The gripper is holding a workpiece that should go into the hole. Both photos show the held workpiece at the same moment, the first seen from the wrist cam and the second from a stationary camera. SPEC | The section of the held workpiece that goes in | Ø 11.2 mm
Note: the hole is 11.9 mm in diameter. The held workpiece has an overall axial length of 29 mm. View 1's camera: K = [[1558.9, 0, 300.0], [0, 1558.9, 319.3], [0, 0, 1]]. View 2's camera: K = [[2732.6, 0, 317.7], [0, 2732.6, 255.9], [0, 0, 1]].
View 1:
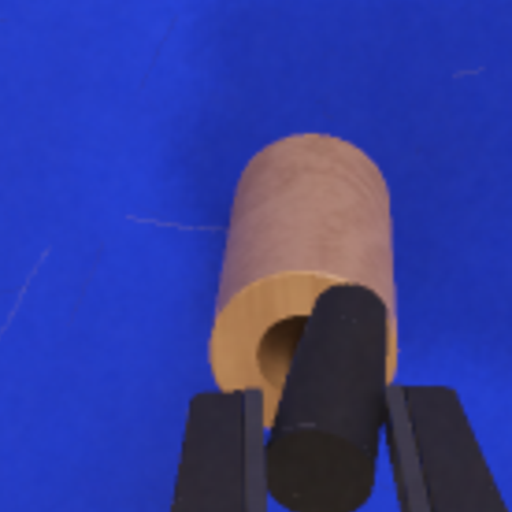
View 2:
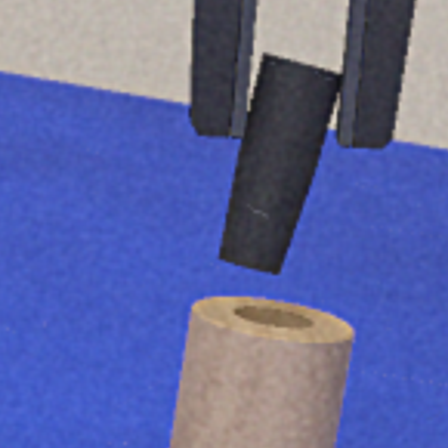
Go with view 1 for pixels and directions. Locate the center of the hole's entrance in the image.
(303, 356)
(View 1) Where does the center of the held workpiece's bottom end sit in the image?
(350, 314)
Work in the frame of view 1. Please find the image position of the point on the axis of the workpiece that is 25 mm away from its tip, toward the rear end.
(322, 448)
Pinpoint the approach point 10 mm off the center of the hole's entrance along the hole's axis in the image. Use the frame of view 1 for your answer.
(301, 396)
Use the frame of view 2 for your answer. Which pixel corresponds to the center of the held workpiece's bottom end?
(248, 266)
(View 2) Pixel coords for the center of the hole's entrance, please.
(273, 317)
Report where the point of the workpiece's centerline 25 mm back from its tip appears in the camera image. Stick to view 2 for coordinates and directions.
(295, 94)
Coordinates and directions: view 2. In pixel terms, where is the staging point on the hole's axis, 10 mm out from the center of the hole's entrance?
(284, 250)
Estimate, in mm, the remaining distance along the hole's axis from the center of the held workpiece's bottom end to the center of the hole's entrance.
9.2 mm
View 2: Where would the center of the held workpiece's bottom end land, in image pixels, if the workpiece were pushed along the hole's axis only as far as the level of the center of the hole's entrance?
(238, 329)
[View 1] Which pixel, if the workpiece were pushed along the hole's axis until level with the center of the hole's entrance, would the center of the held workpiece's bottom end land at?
(350, 280)
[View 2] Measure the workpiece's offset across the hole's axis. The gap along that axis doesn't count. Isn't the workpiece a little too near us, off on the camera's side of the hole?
Yes
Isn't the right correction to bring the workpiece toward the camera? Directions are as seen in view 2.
No
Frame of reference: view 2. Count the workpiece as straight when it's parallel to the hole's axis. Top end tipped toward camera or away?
away
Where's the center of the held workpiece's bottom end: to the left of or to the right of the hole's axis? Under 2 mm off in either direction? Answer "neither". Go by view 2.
left
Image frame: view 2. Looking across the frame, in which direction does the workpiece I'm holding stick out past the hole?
To the left.
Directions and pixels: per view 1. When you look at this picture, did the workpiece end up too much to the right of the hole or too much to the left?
right
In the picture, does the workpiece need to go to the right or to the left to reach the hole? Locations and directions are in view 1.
It needs to go to the left.
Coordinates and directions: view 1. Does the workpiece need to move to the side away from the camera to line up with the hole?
Yes
